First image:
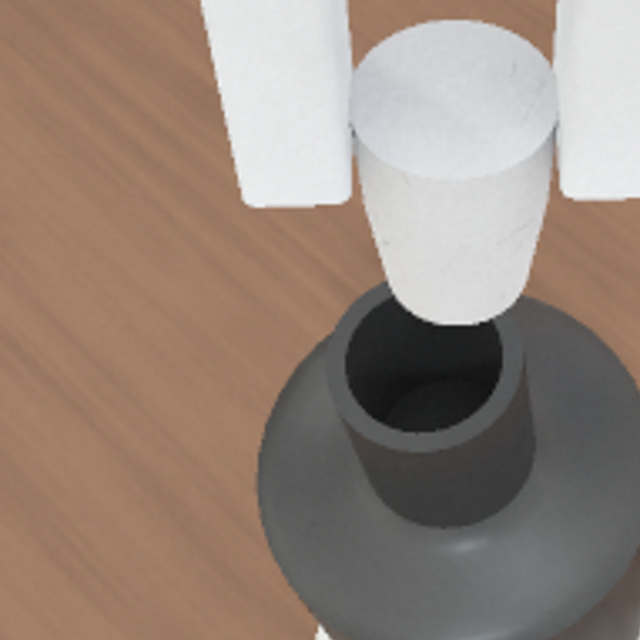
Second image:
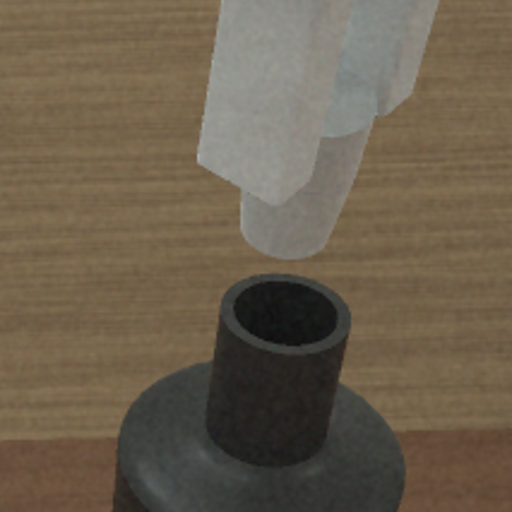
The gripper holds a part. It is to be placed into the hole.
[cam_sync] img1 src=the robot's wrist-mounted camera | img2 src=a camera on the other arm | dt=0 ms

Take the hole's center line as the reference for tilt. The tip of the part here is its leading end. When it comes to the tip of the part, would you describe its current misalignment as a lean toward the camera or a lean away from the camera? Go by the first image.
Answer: Toward
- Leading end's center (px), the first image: (457, 265)
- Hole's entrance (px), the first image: (423, 359)
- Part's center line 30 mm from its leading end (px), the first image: (453, 97)
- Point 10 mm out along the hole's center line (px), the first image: (414, 325)
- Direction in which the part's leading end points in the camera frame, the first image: [-0.01, 0.48, 0.88]
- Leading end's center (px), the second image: (284, 228)
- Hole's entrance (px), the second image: (285, 312)
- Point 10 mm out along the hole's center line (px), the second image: (292, 272)
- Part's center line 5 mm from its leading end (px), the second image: (289, 208)
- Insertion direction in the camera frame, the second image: [-0.02, 0.74, 0.67]
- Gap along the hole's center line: 24 mm
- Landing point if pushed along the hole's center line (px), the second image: (267, 329)
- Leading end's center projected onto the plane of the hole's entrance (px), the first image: (475, 353)
